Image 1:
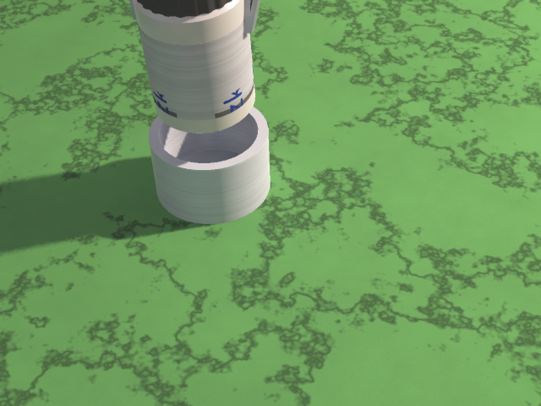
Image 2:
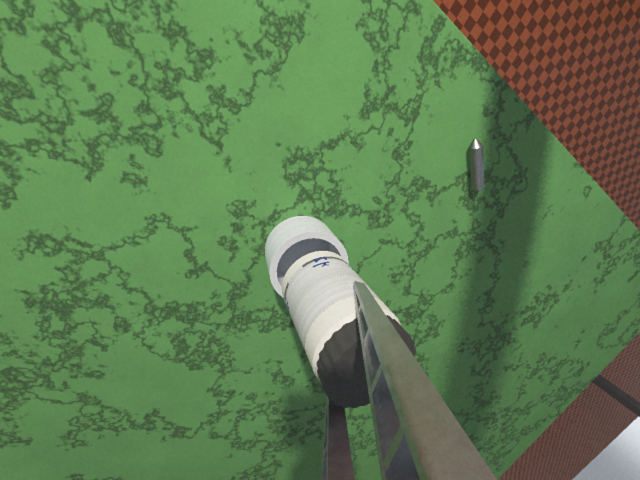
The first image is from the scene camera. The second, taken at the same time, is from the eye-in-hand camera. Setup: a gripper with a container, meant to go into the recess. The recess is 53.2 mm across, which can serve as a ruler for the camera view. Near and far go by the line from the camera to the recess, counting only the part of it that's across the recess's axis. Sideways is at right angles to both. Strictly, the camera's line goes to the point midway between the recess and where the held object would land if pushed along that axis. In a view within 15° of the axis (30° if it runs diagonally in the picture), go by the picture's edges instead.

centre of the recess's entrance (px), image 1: (208, 131)
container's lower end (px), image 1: (205, 102)
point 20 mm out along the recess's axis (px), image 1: (205, 100)
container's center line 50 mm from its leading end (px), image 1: (193, 21)
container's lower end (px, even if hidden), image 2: (316, 281)
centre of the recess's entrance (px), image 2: (310, 269)
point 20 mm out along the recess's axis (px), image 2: (317, 282)
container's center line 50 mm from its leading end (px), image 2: (345, 327)
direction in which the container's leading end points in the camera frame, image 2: [-0.35, -0.40, 0.85]
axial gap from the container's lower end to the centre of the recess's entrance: 18.8 mm
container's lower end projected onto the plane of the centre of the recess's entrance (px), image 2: (309, 269)
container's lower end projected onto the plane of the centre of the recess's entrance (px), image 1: (208, 130)

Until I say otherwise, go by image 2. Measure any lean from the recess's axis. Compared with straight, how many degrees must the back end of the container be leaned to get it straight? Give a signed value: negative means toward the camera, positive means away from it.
-3°

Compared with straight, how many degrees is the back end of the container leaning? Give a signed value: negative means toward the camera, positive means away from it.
+3°

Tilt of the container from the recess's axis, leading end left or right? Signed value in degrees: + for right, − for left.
-4

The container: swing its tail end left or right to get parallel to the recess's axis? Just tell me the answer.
left

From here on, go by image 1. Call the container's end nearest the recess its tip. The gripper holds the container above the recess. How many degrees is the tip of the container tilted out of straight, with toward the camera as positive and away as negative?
-5°
